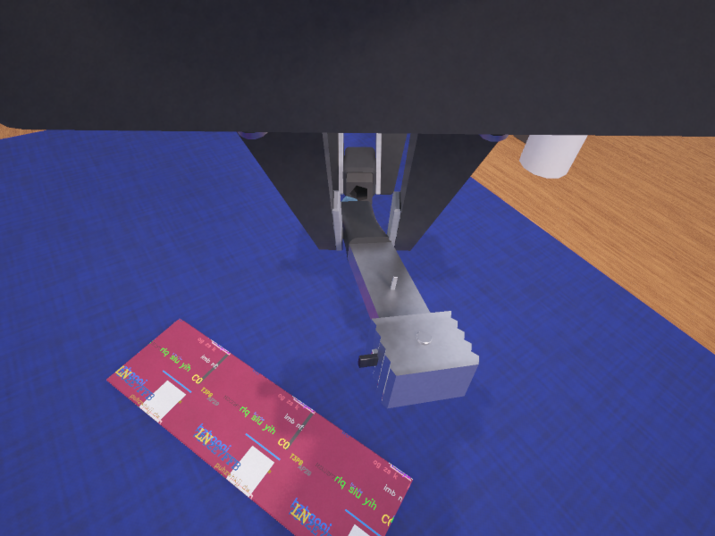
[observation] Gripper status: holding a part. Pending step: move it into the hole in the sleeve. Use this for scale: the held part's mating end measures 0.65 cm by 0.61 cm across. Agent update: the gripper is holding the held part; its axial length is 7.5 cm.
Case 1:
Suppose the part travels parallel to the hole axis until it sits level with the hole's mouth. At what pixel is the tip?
[348, 191]
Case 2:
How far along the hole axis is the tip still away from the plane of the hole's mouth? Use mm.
9 mm
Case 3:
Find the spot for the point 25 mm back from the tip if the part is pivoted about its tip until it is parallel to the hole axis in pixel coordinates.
[345, 247]
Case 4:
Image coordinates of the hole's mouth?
[359, 193]
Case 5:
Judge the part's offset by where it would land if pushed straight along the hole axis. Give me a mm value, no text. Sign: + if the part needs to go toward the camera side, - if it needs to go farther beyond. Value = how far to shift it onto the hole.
-1
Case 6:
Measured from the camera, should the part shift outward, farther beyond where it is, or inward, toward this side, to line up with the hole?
Outward
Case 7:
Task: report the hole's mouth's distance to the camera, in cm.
14.7 cm
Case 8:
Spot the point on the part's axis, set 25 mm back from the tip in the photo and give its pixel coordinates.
[367, 245]
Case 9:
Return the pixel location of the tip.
[348, 203]
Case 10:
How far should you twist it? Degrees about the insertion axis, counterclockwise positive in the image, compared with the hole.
+6
